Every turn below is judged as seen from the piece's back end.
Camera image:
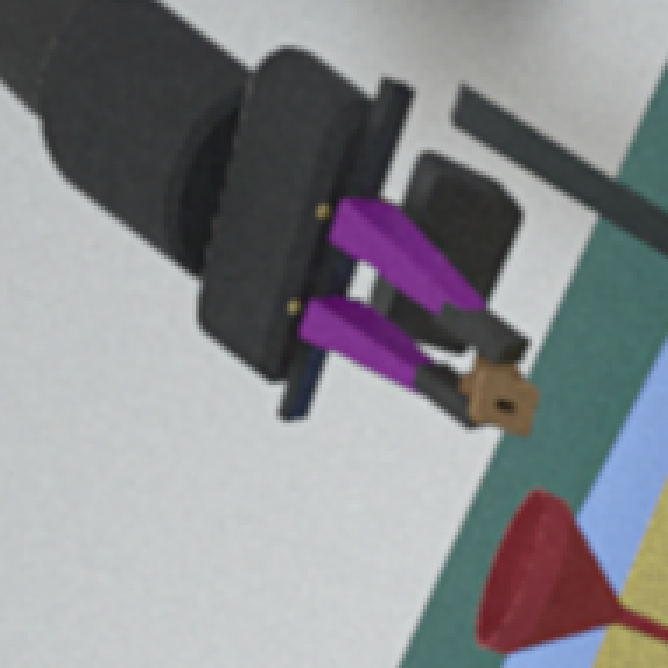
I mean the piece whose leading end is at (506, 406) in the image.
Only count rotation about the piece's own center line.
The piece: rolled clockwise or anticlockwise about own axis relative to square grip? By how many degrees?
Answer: Clockwise, 8°
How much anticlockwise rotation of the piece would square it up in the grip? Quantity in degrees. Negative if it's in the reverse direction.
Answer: 8
